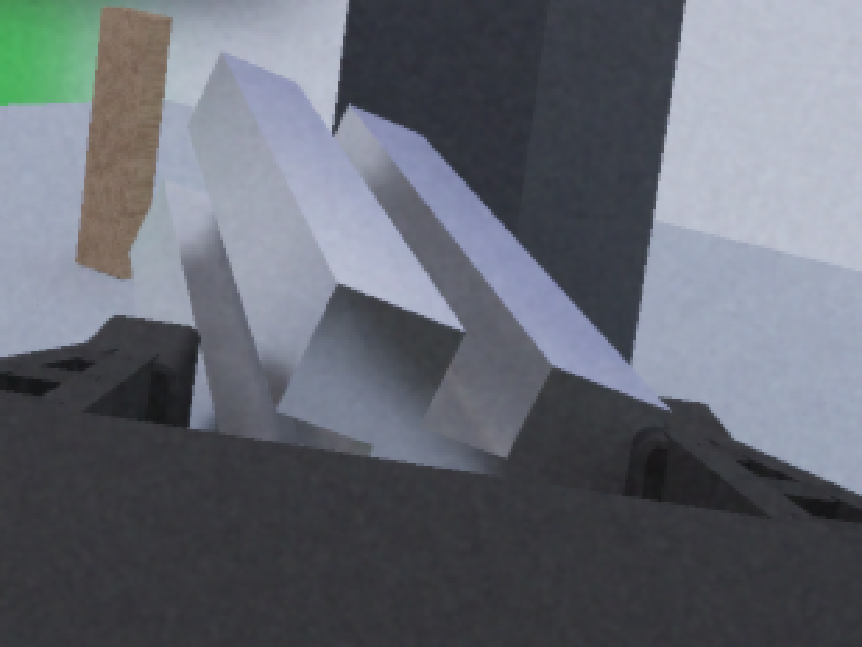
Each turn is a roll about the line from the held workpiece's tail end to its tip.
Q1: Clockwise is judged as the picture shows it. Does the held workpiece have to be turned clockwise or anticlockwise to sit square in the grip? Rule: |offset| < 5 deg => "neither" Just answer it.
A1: Anticlockwise
